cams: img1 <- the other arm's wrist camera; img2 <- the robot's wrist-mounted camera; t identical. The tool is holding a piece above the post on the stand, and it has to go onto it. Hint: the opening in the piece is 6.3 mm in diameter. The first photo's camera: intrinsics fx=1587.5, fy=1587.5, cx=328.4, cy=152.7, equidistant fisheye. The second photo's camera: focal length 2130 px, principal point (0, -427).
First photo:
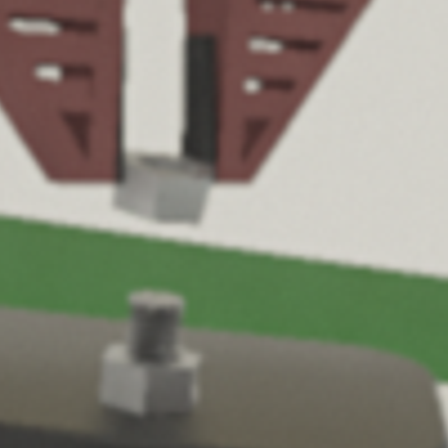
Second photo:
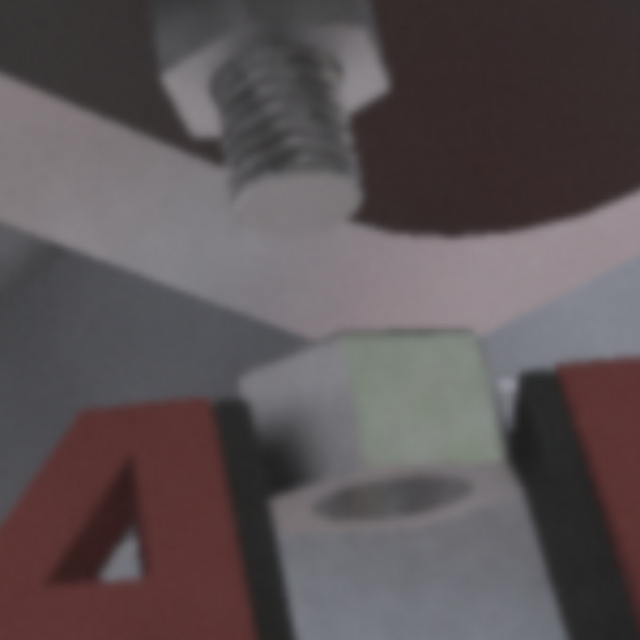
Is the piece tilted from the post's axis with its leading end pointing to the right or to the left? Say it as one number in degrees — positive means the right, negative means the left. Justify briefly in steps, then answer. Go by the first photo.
Leading end at (158, 210)
10 mm back along its center line: (176, 119)
If it were straight, that would be at (166, 116)
The difference has a component of 9.7 px to the right
At about 9.57 px/mm, that's 9.7 / 9.57 = 1.0 mm
Its rear end leans asin(1.0 / 10) = 6° that way, so its leading end points to the left
So: -6

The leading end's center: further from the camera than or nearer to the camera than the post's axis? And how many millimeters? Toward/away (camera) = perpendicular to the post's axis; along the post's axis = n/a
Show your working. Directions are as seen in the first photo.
The first photo: leading end at (158, 210), post at (157, 297)
The second photo: leading end at (367, 366), post at (298, 206)
Let g be the gap along the axis, d the offset away from the first photo's camera, and s the offset to the right in the first photo
s ≈ -0.7 mm
In the first photo it looks 9.2 mm out along the axis: 0.98 g + 0.21 d = 9.2
In the second photo it looks 1.6 mm across the axis (right is positive): 0.72 d + 0.69 s = 1.6
Solving: g = 8.8 mm, d = 2.9 mm
So: Further, 2.9 mm

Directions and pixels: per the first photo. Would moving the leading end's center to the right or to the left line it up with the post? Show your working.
Leading end at (158, 210), post at (157, 297)
Gap along the axis ≈ 8.8 mm
Pushed straight on, it lands at (151, 291)
Its miss has a component of 6.7 px to the left
Scale that way ≈ 9.48 px/mm
Offset = 6.7 / 9.48 = 0.7 mm
So: Right

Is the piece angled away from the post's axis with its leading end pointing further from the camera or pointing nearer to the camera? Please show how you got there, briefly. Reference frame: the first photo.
If it were straight, the piece would be seen about 81° from end-on
It's seen about 75° from end-on
Its rear end leans 81 - 75 = 6° nearer to the camera, so its leading end points further from the camera
So: Further

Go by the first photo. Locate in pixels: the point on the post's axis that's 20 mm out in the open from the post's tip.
(174, 107)

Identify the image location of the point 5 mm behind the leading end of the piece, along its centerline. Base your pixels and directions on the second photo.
(391, 496)

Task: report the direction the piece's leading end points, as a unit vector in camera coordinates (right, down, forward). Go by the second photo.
[-0.09, -0.79, 0.61]

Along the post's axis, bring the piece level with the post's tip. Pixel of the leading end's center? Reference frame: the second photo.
(329, 172)
